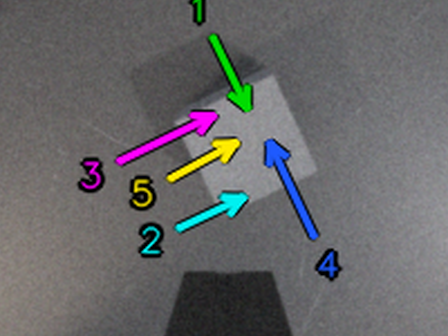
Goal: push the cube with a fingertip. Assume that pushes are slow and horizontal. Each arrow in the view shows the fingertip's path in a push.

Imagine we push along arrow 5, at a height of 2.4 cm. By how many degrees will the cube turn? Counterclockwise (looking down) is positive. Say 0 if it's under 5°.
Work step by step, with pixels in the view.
The push goes from (170, 178) to (235, 143).
In the view, it goes mostly right.
The center of mass is at (245, 137).
The push's line passes through the center of mass.
Pushing right, through the center of mass, slides it with almost no turn.
Answer: 0
